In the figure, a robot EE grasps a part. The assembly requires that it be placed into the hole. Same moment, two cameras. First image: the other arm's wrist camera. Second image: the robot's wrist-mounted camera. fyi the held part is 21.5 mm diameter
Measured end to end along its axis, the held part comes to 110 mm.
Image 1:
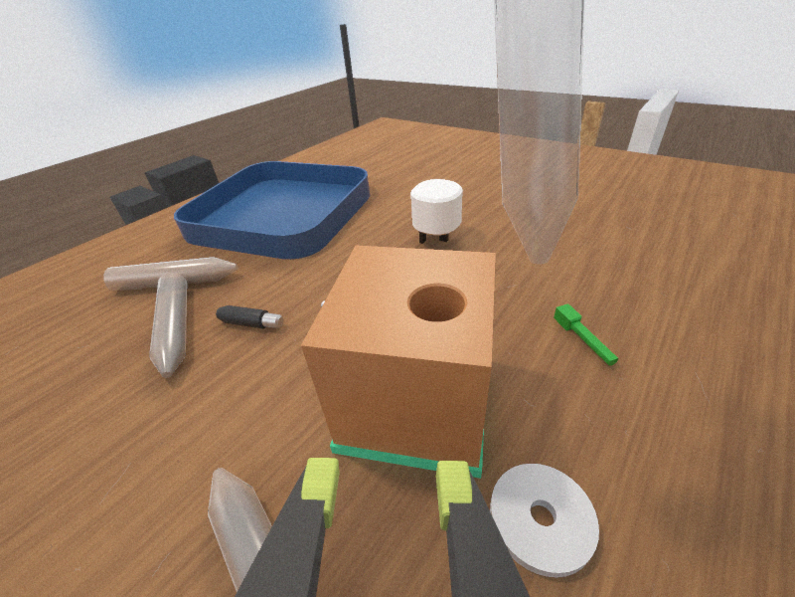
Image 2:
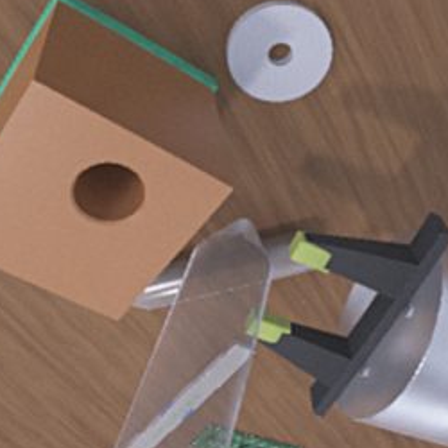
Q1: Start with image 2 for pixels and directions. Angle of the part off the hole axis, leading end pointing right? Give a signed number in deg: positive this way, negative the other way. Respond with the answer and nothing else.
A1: 17
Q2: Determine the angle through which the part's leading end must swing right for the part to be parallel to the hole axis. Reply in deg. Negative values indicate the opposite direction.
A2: -17
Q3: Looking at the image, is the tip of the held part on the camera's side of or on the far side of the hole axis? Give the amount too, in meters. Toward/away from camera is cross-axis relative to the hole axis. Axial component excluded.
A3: camera's side, 0.0146 m
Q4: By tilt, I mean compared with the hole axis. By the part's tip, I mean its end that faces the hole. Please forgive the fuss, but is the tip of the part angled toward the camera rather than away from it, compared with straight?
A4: No
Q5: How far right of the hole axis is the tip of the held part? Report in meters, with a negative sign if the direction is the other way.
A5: 0.0410
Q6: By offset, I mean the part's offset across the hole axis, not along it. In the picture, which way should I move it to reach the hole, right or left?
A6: left
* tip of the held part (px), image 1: (539, 261)
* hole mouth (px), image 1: (436, 301)
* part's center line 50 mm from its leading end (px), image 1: (538, 86)
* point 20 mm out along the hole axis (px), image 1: (436, 264)
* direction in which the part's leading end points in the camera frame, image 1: [0.14, 0.92, 0.37]
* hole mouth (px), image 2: (108, 194)
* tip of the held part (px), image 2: (244, 226)
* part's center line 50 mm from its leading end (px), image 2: (204, 352)
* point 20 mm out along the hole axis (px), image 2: (107, 231)
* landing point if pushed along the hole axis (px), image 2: (227, 150)
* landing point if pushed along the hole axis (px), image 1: (522, 348)
